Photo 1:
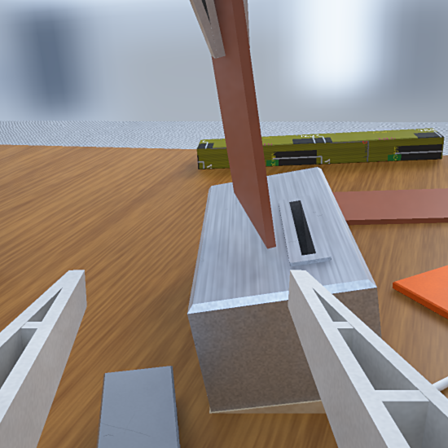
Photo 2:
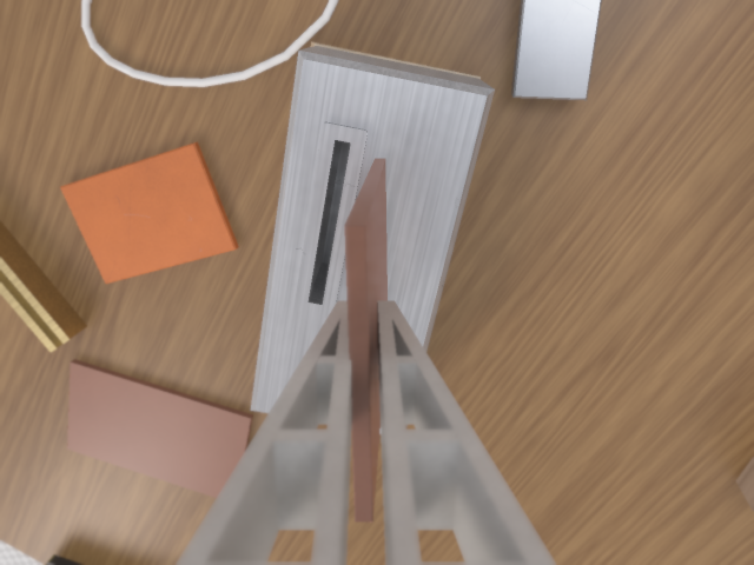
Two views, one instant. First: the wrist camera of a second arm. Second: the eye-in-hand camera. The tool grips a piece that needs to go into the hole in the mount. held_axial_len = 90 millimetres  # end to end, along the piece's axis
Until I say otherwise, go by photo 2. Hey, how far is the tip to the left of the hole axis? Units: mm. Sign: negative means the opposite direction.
-17
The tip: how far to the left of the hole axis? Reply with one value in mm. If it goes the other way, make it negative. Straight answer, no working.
-17
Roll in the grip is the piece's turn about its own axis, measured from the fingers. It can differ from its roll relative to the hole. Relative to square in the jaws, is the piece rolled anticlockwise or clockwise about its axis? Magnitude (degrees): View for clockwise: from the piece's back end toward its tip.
anticlockwise, 1°
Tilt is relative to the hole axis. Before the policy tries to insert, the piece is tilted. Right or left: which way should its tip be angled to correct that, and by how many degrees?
Left, 2 degrees
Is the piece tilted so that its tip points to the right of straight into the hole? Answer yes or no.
yes
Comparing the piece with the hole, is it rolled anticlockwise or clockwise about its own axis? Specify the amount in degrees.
anticlockwise, 12°
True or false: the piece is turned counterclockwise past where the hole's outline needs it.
True
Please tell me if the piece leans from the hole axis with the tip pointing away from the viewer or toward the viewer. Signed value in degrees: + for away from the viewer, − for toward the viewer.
+5
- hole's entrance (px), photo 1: x=301, y=224
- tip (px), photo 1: x=252, y=217
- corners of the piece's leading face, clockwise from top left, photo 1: x=234, y=193, x=241, y=191, x=276, y=247, x=267, y=249
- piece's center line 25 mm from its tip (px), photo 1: x=243, y=155
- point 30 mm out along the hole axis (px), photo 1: x=289, y=147
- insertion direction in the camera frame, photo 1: [0.21, 0.90, 0.37]
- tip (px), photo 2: x=381, y=245
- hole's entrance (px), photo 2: x=328, y=227
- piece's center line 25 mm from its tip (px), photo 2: x=378, y=269
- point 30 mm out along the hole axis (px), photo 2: x=315, y=262
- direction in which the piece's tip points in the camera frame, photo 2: [0.06, -0.29, 0.95]
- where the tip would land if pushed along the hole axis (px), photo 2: x=382, y=239
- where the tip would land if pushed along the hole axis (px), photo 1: x=255, y=231
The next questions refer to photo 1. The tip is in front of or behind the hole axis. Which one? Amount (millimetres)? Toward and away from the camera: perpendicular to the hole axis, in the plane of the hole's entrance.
behind, 1 mm
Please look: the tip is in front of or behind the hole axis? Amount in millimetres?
behind, 1 mm
